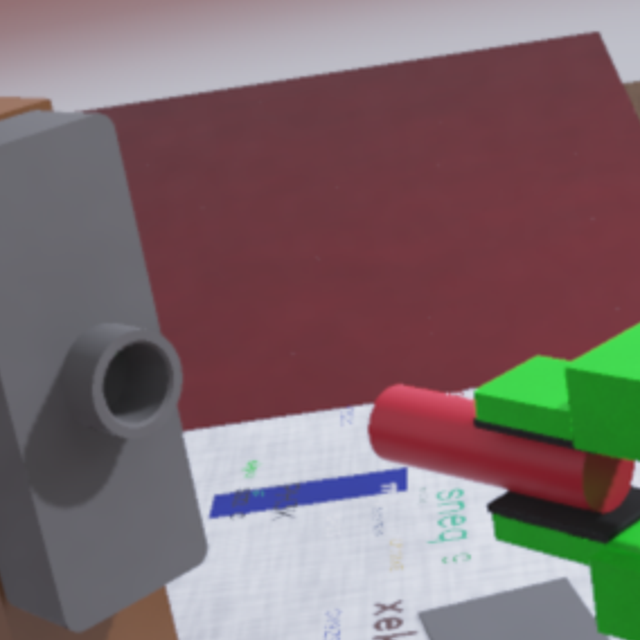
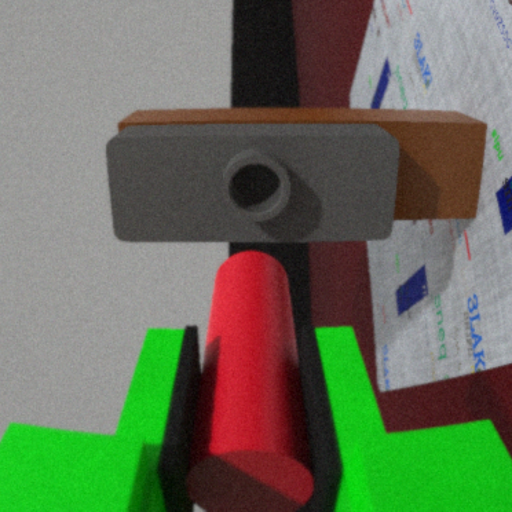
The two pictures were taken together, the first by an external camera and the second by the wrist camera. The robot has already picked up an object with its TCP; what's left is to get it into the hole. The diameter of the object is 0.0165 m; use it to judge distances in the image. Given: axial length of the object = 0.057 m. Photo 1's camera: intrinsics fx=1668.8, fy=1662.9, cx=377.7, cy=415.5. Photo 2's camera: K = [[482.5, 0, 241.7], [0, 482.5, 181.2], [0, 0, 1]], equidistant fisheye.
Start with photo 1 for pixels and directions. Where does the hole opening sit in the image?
(138, 384)
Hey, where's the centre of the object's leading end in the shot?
(395, 423)
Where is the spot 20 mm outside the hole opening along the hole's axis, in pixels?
(189, 396)
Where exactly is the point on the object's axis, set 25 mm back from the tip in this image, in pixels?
(483, 442)
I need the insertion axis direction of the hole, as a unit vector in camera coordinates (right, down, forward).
[-0.70, -0.16, 0.69]
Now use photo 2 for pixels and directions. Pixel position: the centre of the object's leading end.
(251, 283)
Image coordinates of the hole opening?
(256, 189)
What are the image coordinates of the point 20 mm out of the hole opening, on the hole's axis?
(256, 206)
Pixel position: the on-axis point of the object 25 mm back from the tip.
(250, 349)
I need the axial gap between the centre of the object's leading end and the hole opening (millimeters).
84.4 mm
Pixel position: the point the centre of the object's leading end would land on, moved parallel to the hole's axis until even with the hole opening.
(250, 177)
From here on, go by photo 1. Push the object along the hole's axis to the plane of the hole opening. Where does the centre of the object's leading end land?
(152, 369)
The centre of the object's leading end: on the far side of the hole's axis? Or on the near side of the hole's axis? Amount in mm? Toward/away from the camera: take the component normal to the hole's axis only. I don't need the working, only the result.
far side, 3.1 mm
